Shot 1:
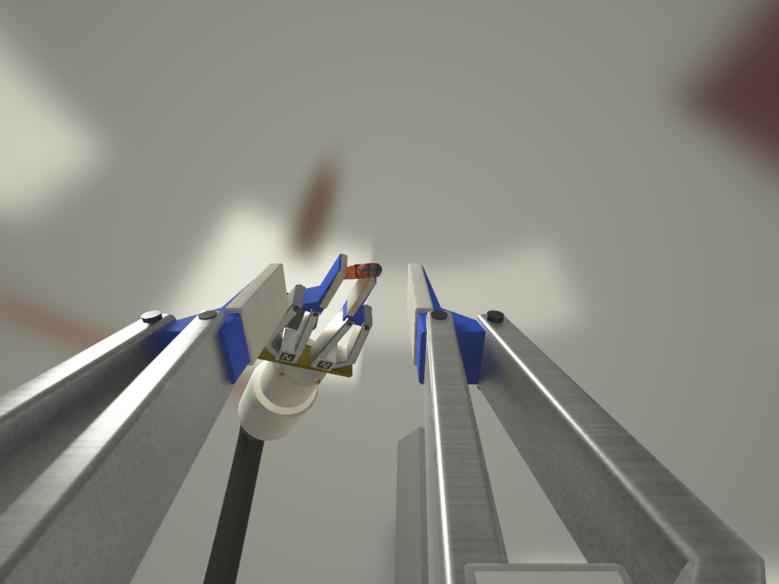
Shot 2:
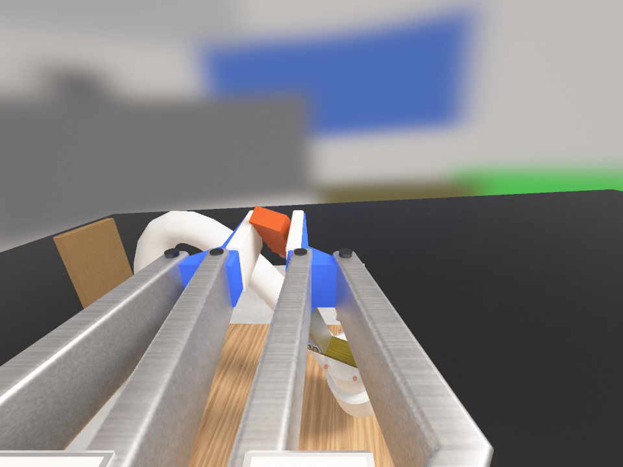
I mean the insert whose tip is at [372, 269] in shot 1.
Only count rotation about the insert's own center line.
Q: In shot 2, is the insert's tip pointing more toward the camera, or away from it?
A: Away
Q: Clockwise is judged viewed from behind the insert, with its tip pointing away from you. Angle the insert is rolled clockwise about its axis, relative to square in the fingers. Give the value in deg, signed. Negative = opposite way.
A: 19.8
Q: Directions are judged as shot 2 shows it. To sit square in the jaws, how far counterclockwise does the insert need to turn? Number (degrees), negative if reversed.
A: 19.8
